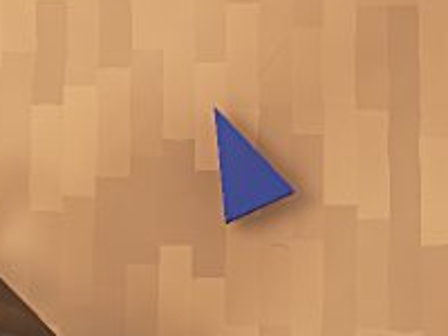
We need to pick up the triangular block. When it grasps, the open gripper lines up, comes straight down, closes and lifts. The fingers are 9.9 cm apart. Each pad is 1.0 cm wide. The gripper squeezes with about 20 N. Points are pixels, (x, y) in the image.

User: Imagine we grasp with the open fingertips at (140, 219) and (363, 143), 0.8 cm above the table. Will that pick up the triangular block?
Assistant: Yes
